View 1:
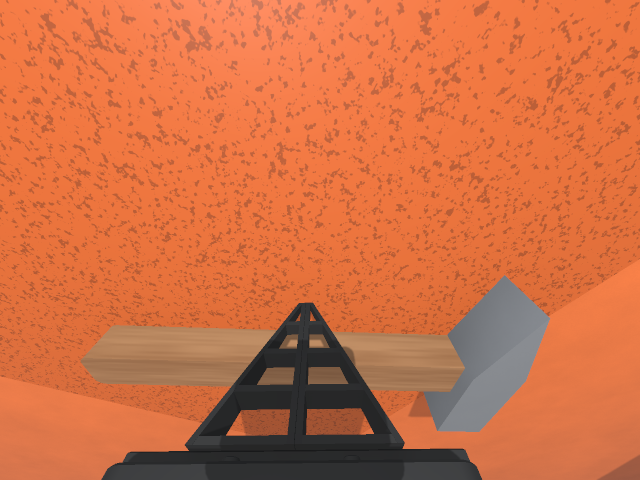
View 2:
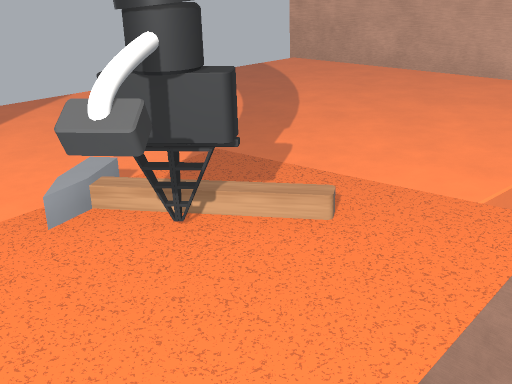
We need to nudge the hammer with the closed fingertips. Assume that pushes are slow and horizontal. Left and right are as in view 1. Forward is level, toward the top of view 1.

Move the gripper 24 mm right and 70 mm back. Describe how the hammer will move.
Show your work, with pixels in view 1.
The push goes from (306, 305) to (342, 374).
In view 1, it goes mostly down.
The center of mass is at (450, 371). Projected to the push's height, it's at (443, 357).
The push's line passes left of the center of mass.
Pushing down, left of the center of mass, turns it counterclockwise.
Answer: It slides, and turns counterclockwise by about 30° (seen from above).
